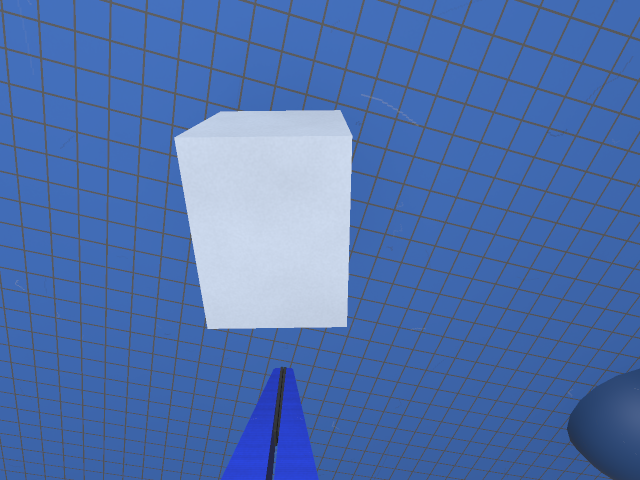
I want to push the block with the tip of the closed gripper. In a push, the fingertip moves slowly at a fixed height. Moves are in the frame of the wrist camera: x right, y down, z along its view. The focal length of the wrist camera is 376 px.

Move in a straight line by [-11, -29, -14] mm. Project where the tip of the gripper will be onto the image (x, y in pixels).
[246, 298]

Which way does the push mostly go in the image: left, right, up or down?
up

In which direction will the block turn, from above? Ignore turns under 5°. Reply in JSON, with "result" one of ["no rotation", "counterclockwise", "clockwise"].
{"result": "clockwise"}
